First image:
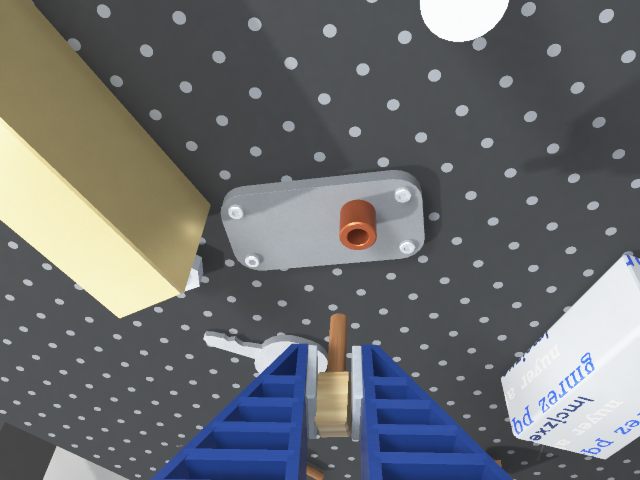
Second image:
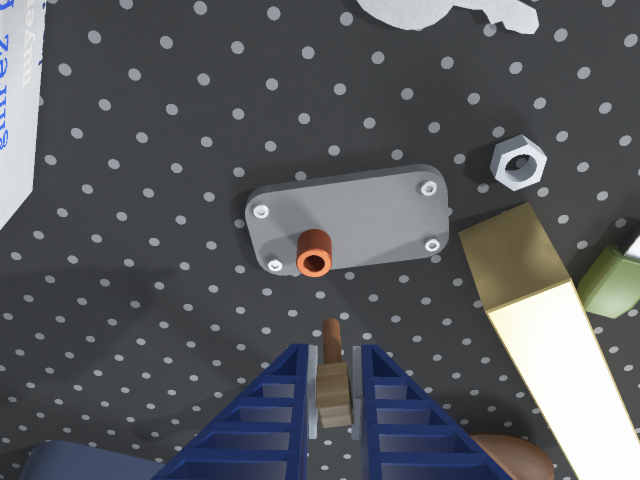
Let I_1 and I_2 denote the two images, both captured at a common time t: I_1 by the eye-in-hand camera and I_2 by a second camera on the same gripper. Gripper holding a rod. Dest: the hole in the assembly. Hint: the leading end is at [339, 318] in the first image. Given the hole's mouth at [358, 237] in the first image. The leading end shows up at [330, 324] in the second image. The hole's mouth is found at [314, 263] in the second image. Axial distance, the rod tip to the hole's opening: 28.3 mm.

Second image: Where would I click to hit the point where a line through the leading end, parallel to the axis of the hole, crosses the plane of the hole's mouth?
[329, 257]

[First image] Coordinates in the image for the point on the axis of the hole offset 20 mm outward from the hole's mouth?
[358, 288]

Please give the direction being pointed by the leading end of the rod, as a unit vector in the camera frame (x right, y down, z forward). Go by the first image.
[0.07, -0.71, 0.70]

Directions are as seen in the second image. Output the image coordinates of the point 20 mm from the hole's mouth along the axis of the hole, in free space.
[313, 309]

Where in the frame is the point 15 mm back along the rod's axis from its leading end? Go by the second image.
[333, 366]

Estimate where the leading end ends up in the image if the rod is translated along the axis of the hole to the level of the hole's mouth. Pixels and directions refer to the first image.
[341, 242]

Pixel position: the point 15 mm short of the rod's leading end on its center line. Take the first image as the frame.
[336, 370]

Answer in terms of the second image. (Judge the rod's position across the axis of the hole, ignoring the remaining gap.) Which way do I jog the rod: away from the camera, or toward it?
away

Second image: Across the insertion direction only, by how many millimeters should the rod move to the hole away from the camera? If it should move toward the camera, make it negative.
+2 mm

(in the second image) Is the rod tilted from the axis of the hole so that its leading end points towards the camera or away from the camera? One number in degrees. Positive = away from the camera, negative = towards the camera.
4

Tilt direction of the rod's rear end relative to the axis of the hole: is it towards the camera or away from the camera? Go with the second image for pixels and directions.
towards

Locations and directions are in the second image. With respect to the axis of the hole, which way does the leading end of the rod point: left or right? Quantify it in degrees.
1° left

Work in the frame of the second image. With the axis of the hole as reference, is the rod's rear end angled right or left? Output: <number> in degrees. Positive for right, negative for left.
1

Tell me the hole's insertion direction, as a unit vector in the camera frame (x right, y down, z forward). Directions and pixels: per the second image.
[0.00, -0.58, 0.82]

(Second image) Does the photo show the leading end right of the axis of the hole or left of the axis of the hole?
right

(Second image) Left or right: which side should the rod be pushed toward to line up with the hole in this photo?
left

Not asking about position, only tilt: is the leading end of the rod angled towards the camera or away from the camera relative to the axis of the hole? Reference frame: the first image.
towards

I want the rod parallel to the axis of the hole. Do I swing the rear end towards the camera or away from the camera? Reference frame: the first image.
towards
